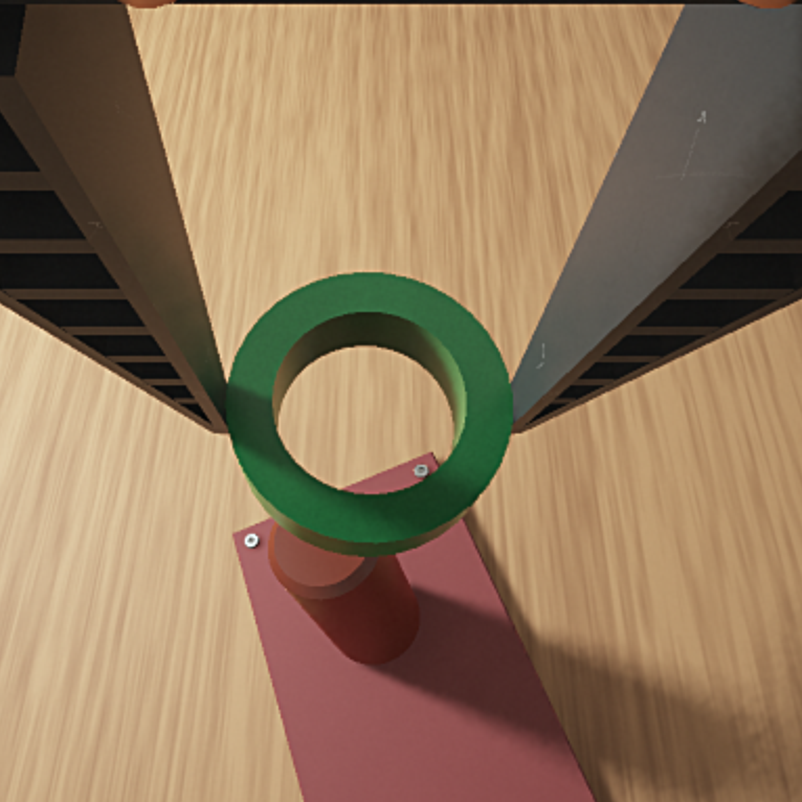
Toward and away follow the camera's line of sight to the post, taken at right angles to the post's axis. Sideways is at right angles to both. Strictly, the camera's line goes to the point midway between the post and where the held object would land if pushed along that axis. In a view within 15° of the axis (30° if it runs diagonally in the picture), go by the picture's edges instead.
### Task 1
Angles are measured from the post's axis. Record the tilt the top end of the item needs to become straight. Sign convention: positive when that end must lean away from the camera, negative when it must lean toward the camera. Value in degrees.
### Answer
17.5°

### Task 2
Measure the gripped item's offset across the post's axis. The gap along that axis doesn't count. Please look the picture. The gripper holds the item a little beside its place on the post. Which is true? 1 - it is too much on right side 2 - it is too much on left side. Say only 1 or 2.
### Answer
1

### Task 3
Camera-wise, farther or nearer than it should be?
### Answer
Farther

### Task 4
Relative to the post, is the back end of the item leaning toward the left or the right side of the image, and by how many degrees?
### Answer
Toward the right side, 7.1 degrees

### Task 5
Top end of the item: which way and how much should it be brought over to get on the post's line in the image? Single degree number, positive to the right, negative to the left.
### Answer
-7.1°
